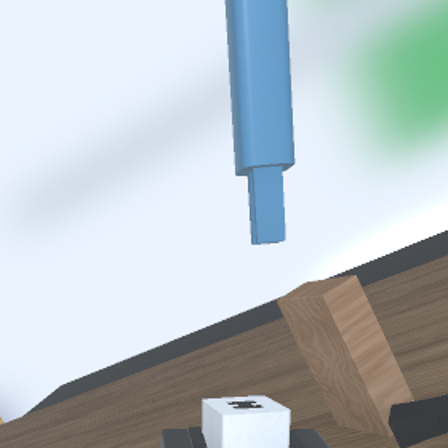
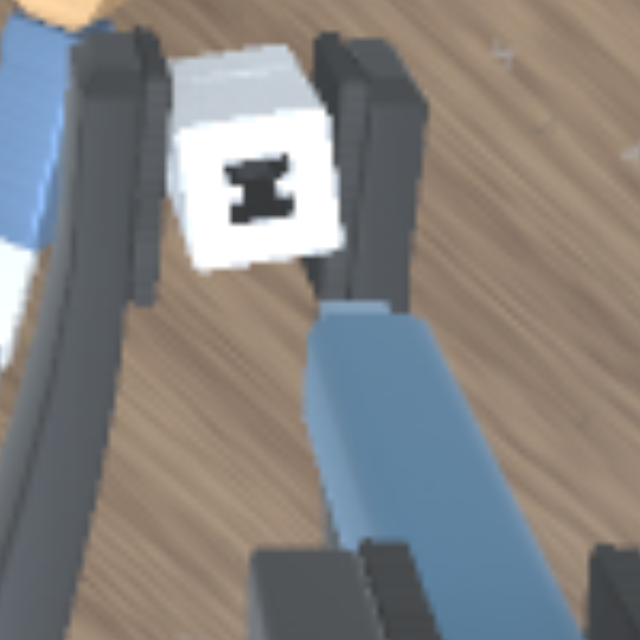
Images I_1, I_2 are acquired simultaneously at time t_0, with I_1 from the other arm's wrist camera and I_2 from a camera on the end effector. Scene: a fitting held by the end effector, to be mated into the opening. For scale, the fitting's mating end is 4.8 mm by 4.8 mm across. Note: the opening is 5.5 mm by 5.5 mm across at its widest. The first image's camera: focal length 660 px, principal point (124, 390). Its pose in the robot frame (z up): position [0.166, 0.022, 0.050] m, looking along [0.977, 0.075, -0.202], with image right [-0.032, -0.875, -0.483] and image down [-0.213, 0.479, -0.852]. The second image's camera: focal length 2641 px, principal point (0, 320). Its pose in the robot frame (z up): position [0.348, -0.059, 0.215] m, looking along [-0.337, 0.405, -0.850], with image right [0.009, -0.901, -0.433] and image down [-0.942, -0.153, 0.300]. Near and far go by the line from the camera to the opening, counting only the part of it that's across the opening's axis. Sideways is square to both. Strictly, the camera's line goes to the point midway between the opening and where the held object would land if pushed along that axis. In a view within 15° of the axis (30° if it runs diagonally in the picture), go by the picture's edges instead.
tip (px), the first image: (268, 242)
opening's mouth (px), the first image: (244, 404)
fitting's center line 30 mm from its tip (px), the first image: (258, 58)
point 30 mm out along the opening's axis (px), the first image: (249, 237)
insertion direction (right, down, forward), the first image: [0.01, 0.98, 0.21]
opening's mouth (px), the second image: (260, 189)
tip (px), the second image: (350, 330)
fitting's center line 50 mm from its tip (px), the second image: (442, 568)
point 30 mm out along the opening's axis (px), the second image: (315, 308)
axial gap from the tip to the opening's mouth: 29.1 mm
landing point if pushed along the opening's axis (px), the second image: (293, 213)
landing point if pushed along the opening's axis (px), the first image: (263, 407)
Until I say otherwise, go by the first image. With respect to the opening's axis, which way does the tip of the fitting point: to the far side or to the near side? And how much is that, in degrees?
near side, 3 degrees
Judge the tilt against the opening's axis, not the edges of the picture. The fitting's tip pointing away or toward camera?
toward
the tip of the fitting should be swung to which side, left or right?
left
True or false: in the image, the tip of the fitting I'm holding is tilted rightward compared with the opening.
True
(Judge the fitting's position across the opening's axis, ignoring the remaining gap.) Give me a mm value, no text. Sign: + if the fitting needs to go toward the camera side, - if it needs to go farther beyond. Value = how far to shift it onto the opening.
-1.4
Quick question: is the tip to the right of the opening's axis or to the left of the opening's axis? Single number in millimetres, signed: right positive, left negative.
+3.3
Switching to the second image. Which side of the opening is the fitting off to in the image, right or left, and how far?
Right, 1.7 mm
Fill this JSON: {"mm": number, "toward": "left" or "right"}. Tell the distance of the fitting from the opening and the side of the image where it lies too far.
{"mm": 1.7, "toward": "right"}
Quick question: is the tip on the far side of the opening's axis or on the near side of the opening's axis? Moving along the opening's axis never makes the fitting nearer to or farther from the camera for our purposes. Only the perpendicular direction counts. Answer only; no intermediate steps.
far side
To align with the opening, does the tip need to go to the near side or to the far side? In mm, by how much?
near side, 3.2 mm
